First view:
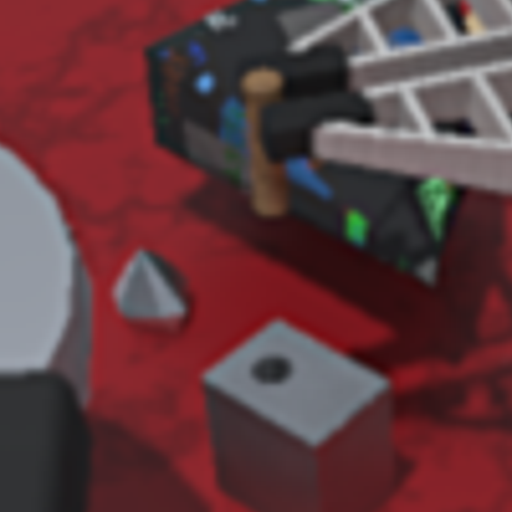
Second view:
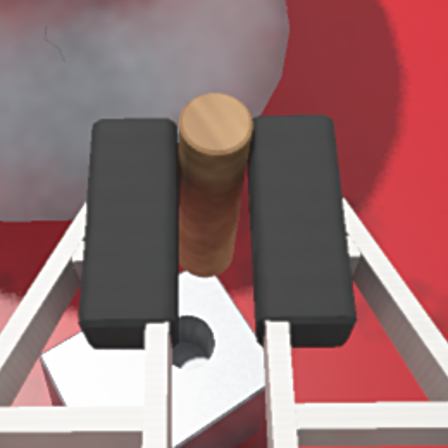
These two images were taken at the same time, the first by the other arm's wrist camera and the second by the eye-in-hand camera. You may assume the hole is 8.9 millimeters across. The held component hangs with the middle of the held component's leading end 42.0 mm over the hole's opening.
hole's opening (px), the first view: (272, 369)
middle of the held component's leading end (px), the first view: (272, 205)
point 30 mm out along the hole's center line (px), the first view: (261, 257)
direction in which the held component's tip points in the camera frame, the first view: [0.03, 0.78, 0.62]
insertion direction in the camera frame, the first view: [0.04, 0.80, 0.60]
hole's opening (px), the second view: (187, 341)
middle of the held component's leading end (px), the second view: (204, 251)
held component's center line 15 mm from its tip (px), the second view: (209, 192)
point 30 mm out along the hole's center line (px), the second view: (199, 267)
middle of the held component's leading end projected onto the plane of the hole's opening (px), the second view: (187, 361)
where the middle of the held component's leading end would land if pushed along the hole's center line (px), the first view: (287, 366)
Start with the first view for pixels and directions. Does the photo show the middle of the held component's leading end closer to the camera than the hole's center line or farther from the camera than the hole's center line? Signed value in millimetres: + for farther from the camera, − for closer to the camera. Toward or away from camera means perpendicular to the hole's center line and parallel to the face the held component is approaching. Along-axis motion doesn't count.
0.5
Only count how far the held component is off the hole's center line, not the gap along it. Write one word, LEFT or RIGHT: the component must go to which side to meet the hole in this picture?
LEFT
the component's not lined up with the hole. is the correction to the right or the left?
to the left
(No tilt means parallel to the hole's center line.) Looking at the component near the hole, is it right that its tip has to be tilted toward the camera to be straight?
Yes
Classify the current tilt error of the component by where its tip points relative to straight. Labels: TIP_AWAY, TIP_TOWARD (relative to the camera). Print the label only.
TIP_AWAY
